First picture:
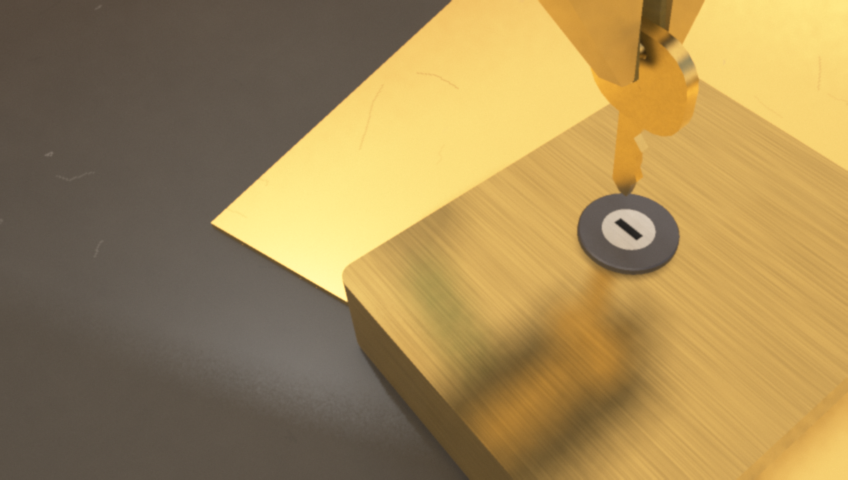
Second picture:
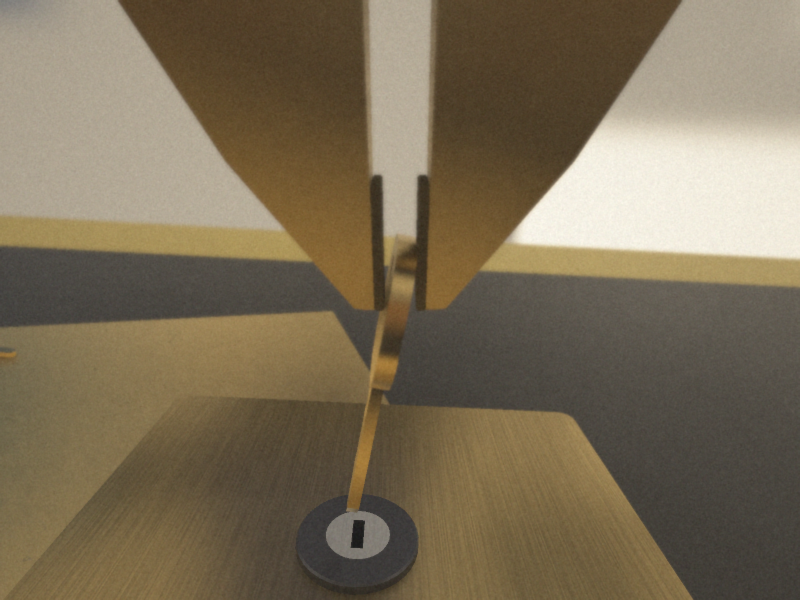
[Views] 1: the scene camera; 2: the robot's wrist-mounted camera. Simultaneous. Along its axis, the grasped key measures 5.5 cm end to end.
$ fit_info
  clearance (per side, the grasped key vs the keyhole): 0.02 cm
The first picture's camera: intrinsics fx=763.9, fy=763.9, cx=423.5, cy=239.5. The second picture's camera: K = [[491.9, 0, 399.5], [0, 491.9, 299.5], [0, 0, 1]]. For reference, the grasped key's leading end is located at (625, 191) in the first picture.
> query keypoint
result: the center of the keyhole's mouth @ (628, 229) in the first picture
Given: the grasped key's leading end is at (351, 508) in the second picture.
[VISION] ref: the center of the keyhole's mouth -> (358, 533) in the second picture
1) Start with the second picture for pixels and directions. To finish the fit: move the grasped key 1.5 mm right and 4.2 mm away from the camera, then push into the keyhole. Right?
Not yet. Swing the grasped key's upper end 8° left, pivoting on its bottom. Then make that move, and guide it straight in.
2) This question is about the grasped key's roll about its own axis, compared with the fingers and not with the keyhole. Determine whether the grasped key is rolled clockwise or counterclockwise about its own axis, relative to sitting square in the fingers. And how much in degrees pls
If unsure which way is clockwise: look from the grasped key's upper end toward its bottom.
1° counterclockwise
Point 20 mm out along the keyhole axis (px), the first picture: (641, 177)
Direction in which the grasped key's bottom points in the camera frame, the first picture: [0.15, 0.53, 0.84]
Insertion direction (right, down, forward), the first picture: [0.06, 0.62, 0.78]
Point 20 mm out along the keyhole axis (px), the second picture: (361, 453)
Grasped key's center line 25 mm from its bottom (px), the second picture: (374, 396)
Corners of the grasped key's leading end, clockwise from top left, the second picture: (346, 503), (357, 505), (357, 512), (345, 511)
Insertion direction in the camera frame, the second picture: [-0.06, 0.95, 0.30]
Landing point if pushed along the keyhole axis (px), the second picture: (350, 548)
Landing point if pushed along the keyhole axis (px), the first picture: (620, 217)
